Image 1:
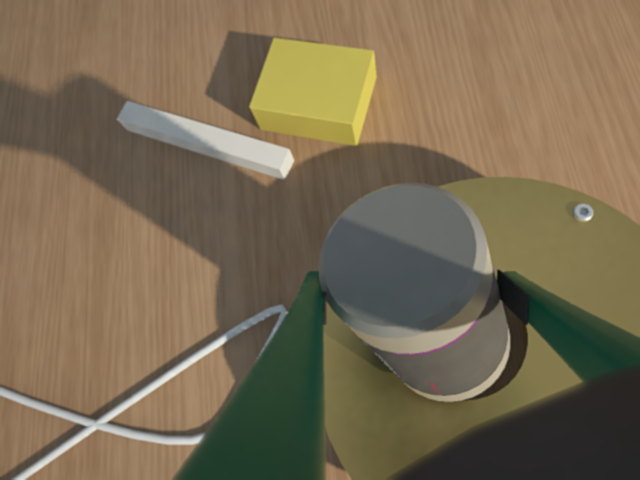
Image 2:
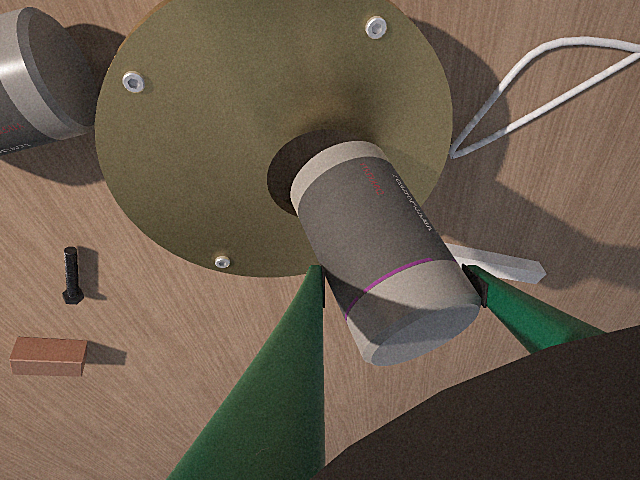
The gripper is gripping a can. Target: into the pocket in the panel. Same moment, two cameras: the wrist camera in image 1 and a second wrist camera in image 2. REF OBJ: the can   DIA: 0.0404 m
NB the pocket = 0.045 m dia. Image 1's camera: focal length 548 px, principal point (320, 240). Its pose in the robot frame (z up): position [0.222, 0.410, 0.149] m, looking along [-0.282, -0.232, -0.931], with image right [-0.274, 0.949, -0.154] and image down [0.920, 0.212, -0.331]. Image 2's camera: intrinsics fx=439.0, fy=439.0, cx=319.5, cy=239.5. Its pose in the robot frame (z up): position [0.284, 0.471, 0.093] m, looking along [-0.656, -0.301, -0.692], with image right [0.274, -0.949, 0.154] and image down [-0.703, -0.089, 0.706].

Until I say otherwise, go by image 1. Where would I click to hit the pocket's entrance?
(460, 333)

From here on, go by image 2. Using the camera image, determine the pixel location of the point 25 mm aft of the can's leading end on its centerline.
(364, 226)

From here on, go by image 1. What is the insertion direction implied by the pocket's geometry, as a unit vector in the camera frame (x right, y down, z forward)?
[0.15, 0.33, 0.93]

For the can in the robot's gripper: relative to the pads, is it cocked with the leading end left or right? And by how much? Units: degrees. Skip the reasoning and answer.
21° right

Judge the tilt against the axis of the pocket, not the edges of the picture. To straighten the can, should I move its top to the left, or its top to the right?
Top to the right

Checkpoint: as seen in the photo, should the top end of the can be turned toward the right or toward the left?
right

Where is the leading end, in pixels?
(447, 341)

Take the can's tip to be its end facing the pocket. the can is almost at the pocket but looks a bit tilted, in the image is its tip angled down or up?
its tip is angled down.

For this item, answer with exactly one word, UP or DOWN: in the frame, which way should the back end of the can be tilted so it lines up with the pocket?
DOWN

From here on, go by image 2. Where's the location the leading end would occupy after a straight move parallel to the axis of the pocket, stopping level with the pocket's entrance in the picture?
(334, 169)

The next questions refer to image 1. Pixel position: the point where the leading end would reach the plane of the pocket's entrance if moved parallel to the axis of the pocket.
(446, 344)

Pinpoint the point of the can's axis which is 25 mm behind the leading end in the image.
(433, 316)

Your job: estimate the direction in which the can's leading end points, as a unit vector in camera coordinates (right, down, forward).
[0.36, 0.45, 0.82]

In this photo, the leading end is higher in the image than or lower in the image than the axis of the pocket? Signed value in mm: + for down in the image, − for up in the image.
3.8

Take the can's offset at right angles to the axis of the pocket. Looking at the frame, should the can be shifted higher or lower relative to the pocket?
Higher

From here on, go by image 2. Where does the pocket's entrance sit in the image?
(322, 178)

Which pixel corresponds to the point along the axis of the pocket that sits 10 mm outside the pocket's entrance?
(326, 193)

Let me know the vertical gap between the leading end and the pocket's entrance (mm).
6.2

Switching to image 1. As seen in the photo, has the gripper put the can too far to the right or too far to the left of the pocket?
It has put it too far to the left.

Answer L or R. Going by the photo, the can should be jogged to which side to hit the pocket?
R

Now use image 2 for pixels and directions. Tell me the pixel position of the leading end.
(337, 178)

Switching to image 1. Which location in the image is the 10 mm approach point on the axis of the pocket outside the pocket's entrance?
(462, 328)

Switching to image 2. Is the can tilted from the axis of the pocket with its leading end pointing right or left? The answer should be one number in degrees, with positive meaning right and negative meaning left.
-10

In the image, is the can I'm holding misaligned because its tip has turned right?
No

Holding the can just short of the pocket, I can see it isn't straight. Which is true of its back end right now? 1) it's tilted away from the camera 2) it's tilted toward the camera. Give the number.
1

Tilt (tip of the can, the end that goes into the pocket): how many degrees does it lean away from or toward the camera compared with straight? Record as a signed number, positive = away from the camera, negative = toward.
-11°
